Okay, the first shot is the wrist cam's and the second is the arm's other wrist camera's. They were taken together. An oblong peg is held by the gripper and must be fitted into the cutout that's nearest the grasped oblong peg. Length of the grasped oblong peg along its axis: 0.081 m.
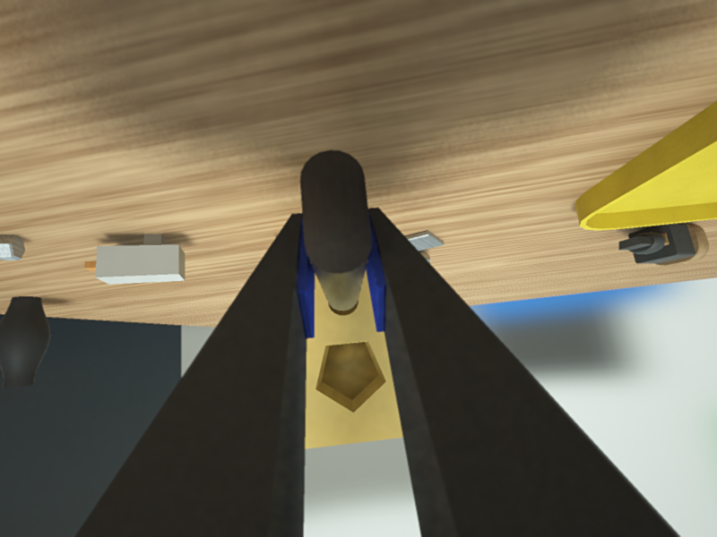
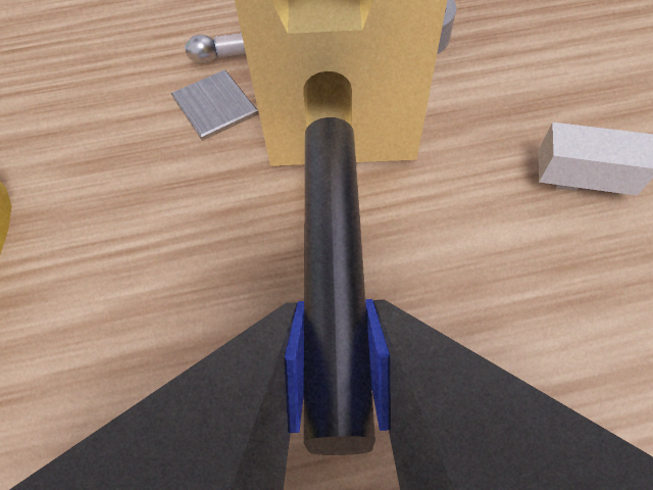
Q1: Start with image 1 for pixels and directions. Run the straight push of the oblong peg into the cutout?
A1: Yes. It's lined up and straight, so guide it straight in.

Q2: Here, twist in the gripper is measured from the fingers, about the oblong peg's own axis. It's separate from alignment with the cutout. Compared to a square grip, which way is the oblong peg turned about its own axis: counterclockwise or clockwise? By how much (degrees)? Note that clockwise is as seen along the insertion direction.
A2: Counterclockwise, 1 degree
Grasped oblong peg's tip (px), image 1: (340, 278)
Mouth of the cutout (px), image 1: (341, 285)
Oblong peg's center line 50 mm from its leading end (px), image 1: (338, 247)
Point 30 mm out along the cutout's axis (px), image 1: (340, 273)
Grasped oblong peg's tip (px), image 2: (330, 152)
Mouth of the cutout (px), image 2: (328, 108)
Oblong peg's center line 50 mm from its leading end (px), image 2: (335, 309)
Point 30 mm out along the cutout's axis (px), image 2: (330, 184)
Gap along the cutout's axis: 18 mm
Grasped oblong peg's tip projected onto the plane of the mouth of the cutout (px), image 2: (328, 109)
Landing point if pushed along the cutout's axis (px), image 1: (341, 285)
